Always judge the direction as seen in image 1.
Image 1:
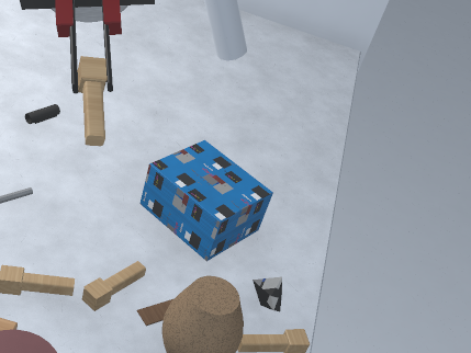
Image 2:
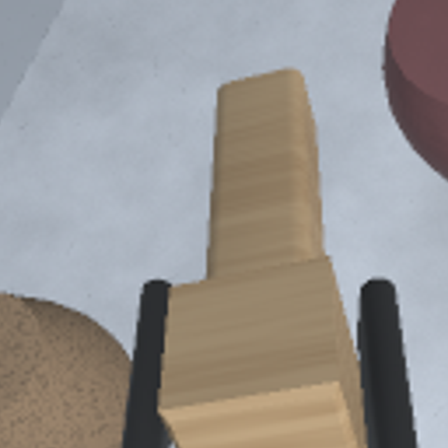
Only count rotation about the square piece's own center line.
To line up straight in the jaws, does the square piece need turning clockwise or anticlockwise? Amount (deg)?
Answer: anticlockwise, 14°
